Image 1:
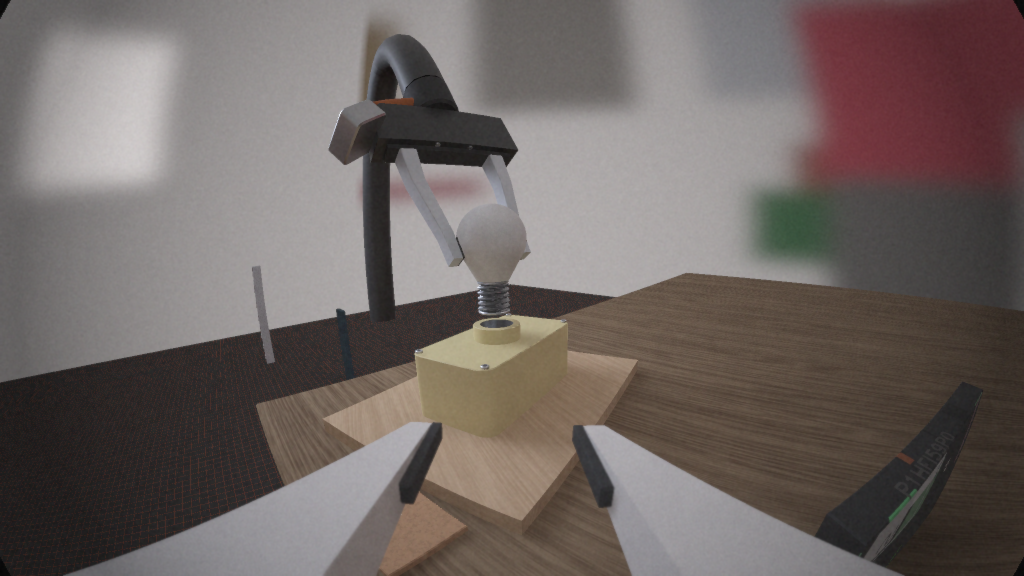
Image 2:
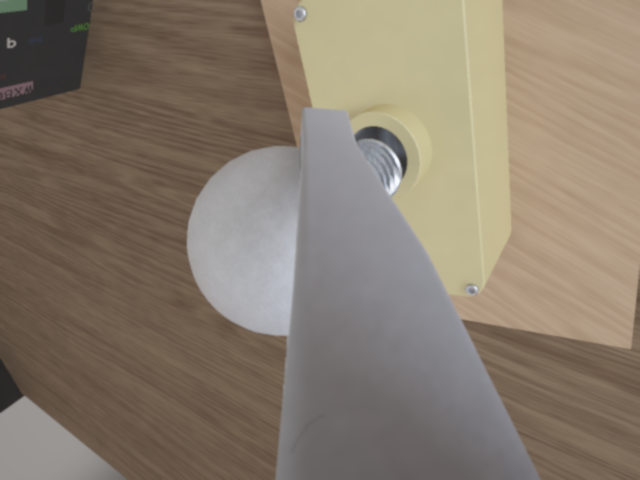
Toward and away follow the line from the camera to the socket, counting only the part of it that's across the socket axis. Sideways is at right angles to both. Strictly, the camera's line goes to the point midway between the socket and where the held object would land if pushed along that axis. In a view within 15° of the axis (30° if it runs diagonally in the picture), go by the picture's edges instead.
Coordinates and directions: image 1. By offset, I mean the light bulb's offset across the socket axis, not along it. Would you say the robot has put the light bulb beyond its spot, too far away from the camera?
Yes
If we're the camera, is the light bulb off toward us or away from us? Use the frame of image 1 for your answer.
away from us
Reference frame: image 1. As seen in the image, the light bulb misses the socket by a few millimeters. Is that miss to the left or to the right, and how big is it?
To the left, 1 mm
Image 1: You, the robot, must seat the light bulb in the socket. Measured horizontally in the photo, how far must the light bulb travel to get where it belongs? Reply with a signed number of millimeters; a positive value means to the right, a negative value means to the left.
+1 mm
